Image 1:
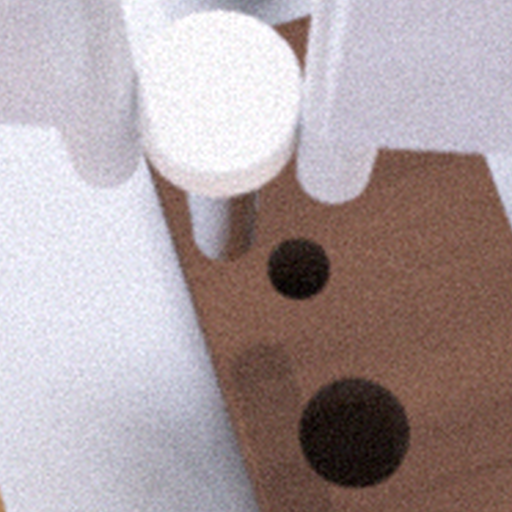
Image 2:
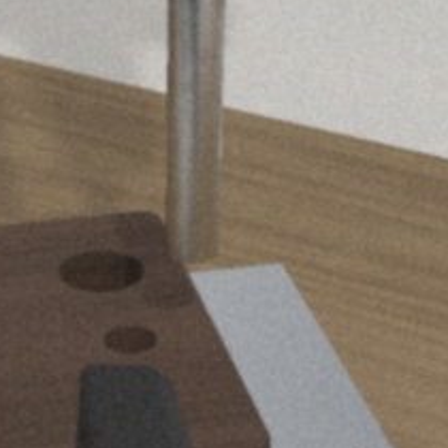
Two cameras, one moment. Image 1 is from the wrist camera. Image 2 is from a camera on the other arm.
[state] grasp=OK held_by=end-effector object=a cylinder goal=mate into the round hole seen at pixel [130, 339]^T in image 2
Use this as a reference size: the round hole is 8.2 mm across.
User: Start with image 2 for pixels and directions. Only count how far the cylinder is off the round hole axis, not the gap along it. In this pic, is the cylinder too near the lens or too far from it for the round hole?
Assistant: Too near

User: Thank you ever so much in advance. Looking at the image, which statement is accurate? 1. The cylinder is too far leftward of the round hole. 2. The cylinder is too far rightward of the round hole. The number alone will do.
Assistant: 2

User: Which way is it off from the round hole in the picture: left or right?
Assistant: Right

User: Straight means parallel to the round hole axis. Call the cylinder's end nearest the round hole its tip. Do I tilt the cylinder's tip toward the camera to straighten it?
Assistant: No.
